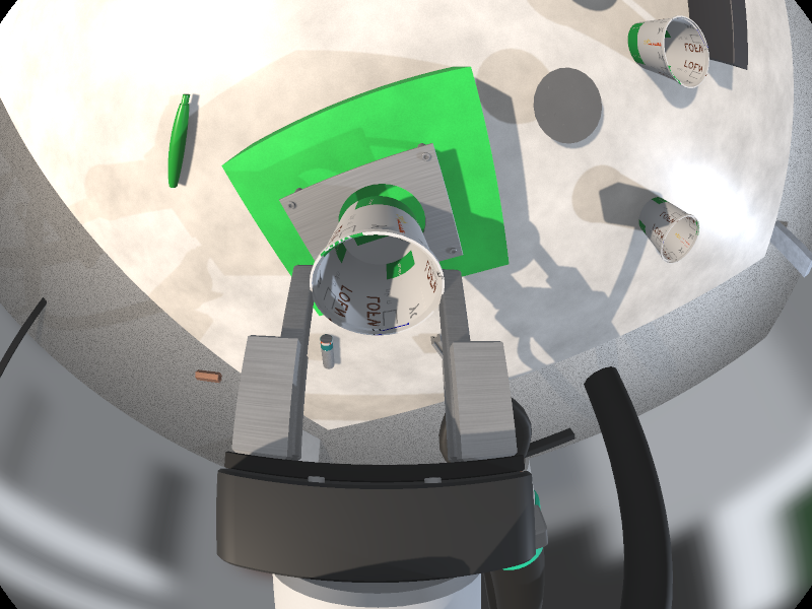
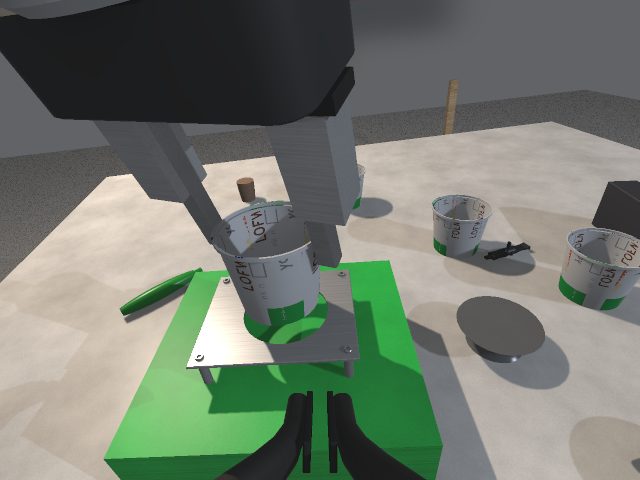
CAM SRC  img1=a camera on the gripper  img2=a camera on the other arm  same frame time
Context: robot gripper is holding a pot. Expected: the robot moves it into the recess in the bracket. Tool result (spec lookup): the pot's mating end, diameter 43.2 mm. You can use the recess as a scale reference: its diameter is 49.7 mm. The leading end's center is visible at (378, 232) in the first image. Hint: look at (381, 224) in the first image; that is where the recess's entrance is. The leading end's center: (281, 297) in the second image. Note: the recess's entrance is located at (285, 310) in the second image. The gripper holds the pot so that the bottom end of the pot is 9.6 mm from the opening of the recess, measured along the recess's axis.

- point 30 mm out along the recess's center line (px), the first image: (381, 253)
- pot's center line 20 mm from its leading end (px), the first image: (378, 253)
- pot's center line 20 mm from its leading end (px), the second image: (276, 270)
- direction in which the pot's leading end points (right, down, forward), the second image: [0.08, 0.84, 0.54]
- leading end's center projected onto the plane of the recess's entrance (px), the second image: (283, 309)
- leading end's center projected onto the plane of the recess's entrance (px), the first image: (379, 224)
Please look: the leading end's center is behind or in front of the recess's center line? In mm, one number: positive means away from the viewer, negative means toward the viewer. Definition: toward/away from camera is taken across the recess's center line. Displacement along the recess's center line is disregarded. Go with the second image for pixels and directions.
1.0
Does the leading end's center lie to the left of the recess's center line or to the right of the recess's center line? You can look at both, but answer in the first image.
left
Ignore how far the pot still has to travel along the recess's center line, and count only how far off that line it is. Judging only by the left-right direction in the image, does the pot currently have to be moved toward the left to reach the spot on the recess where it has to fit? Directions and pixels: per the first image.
No
